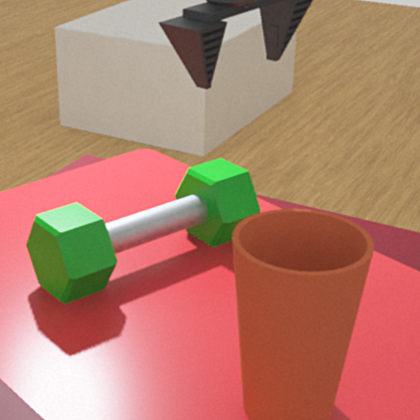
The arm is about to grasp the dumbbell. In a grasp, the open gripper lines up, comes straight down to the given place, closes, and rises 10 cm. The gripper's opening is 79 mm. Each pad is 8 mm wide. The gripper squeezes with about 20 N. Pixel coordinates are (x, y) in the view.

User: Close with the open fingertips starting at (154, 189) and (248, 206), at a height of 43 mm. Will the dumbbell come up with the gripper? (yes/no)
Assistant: no
